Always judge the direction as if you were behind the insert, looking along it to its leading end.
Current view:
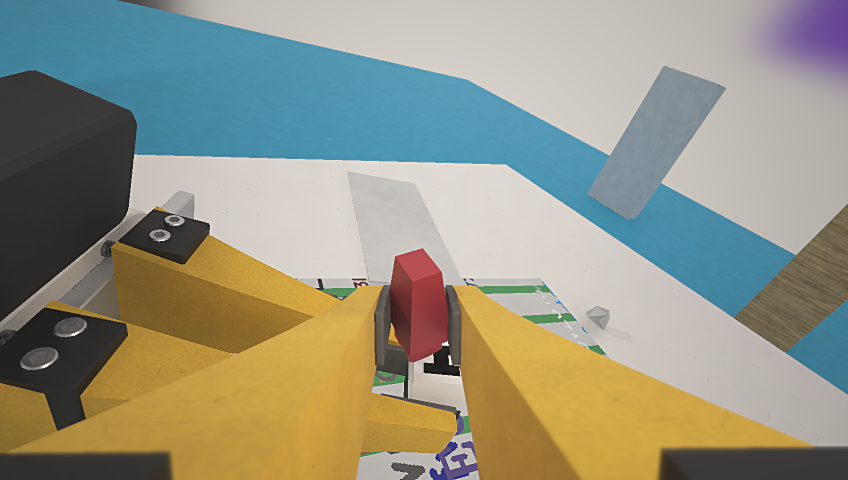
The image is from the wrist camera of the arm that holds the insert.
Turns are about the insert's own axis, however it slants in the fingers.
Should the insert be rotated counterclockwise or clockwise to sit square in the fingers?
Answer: clockwise
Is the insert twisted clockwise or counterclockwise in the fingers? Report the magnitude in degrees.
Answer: counterclockwise, 26°
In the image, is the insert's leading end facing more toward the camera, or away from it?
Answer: away
